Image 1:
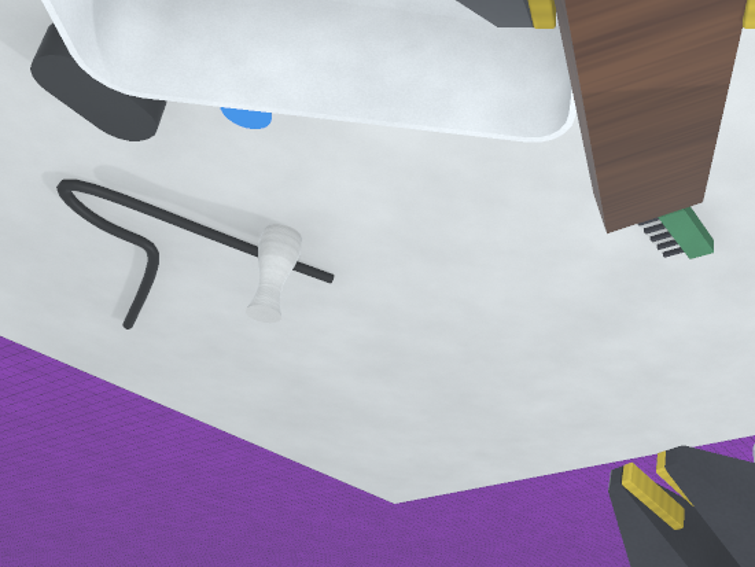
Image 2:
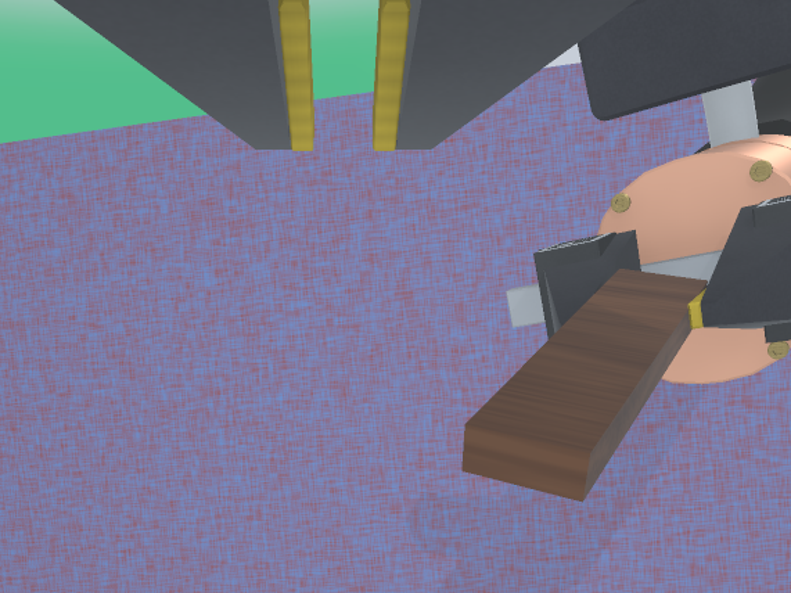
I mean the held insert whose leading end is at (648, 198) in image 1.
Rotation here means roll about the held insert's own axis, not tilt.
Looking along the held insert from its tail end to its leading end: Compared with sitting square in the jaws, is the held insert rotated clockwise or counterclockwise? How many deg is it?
19° counterclockwise

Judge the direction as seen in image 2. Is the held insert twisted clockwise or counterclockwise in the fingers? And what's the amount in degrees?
19° clockwise

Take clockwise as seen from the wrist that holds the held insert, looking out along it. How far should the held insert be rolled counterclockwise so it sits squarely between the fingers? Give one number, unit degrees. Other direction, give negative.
-19
